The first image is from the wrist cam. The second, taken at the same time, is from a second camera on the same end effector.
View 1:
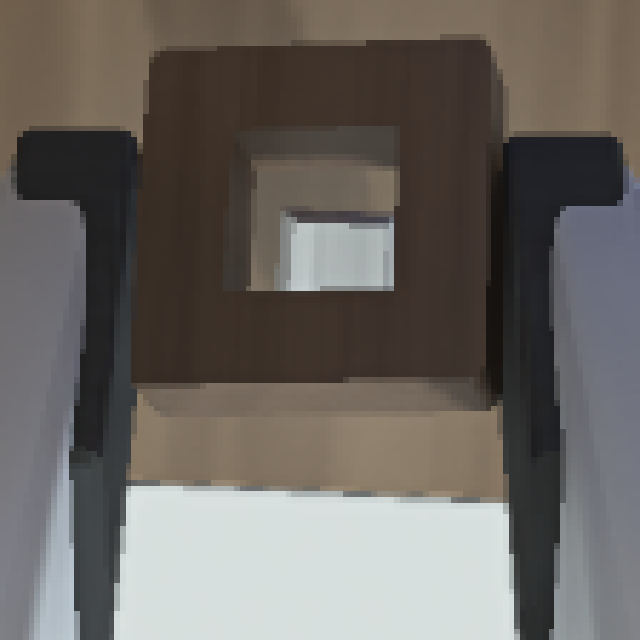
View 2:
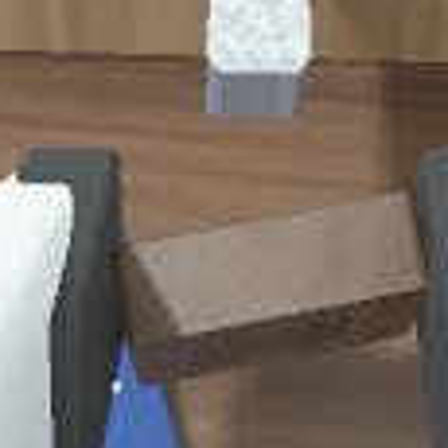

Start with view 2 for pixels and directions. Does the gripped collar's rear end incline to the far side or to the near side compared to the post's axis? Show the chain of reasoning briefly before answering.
If it were straight, the gripped collar would be seen about 60° from end-on
It's seen about 79° from end-on
Its rear end leans 79 - 60 = 19° to the far side, so its leading end points to the near side
Answer: Far side

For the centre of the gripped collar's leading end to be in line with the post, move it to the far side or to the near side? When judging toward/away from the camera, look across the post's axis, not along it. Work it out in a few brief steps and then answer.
Leading end at (259, 247), post at (256, 94)
Gap along the axis ≈ 11.8 mm
Pushed straight on, it lands at (261, 105)
Its miss has a component of 10.2 px to the far side
Scale that way ≈ 7.94 px/mm
Offset = 10.2 / 7.94 = 1.3 mm
Answer: Near side

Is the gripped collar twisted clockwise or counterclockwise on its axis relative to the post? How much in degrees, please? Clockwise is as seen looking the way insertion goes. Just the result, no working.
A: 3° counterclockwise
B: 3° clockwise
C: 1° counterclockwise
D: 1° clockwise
A

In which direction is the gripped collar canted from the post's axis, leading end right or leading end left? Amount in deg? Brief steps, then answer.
Leading end at (259, 247)
10 mm back along its center line: (288, 393)
If it were straight, that would be at (257, 381)
The difference has a component of 31.0 px right
At about 15.2 px/mm, that's 31.0 / 15.2 = 2.0 mm
Its rear end leans asin(2.0 / 10) = 12° that way, so its leading end points left
Answer: 12° left

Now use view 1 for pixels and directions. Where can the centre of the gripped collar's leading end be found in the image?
(333, 247)

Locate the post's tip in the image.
(336, 270)

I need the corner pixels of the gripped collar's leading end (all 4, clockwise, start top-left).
(176, 93), (507, 81), (501, 413), (152, 419)

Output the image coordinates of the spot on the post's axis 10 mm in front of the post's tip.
(337, 270)

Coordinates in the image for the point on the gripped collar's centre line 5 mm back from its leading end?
(316, 217)

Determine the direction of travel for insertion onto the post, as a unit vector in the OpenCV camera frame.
[-0.04, 0.12, 0.99]

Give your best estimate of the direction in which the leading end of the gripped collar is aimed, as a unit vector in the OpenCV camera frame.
[0.16, 0.44, 0.88]

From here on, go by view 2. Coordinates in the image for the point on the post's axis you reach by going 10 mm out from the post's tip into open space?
(255, 215)

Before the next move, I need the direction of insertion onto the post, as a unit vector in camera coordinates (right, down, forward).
[0.00, -0.78, 0.63]

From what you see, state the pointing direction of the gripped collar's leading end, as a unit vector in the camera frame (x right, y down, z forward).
[-0.20, -0.92, 0.33]

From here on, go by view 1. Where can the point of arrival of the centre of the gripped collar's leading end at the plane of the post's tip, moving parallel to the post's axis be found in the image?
(332, 248)

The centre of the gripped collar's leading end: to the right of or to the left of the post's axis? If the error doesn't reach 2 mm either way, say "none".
none

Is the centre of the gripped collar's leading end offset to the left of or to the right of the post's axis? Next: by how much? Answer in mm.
0.3 mm left
